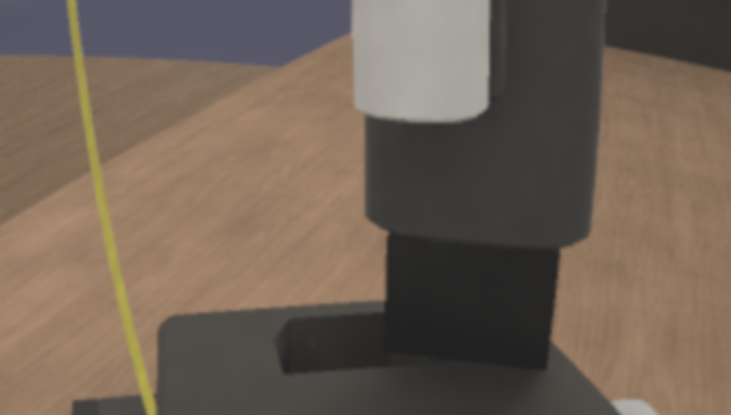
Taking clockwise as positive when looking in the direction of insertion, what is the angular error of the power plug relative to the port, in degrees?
24.2°
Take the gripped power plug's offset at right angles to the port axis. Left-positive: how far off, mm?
-11.7 mm
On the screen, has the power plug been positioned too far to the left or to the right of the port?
It has been positioned too far to the right.
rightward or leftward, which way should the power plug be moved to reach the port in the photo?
leftward
